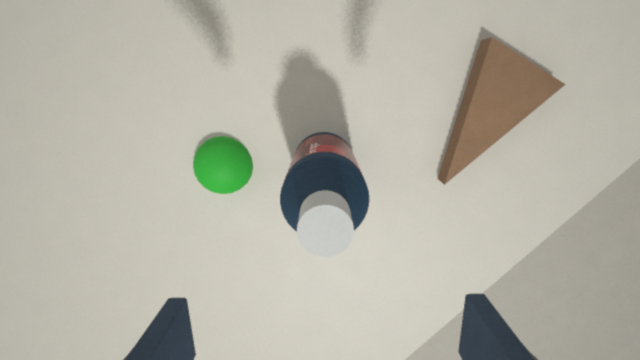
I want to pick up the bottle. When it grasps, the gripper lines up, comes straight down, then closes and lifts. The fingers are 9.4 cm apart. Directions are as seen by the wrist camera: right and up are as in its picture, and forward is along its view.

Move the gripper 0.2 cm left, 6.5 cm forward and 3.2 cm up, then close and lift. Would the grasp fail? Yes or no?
No
